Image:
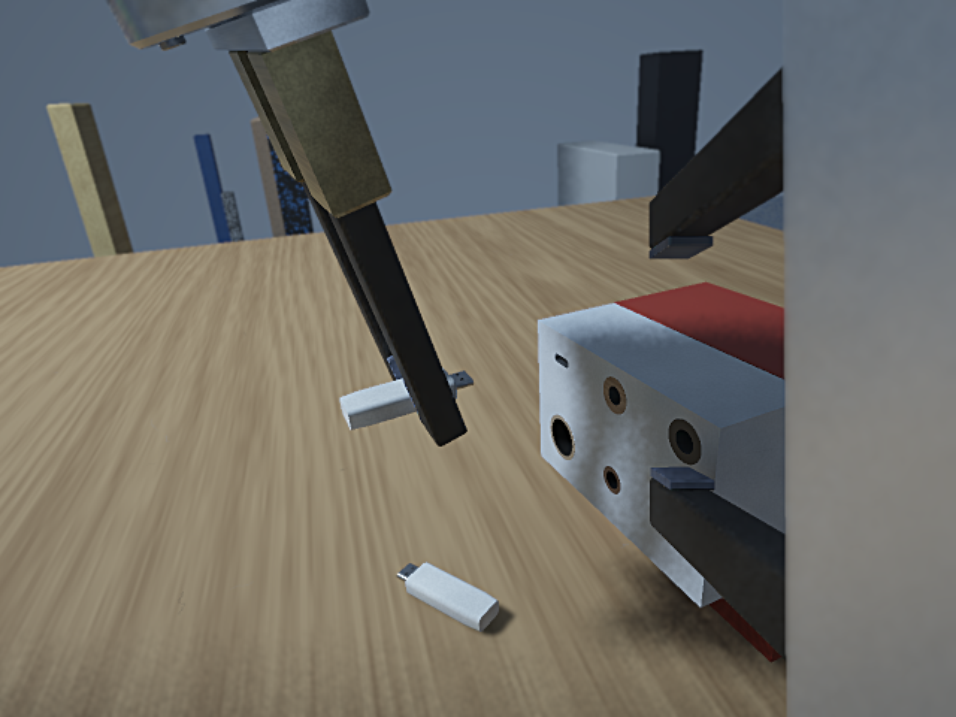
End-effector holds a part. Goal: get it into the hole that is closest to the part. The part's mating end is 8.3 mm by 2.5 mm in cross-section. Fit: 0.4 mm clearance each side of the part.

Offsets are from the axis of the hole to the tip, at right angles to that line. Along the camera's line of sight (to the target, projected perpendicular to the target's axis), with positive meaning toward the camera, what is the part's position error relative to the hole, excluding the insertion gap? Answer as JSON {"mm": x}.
{"mm": -3.1}
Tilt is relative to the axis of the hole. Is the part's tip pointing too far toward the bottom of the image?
No
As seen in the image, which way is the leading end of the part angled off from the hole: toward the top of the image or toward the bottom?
top
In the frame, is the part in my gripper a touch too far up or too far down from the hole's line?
up
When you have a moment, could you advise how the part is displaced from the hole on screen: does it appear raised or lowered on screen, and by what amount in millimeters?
Raised, 2.1 mm
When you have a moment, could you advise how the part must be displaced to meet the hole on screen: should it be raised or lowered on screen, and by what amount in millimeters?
Lowered, 2.1 mm
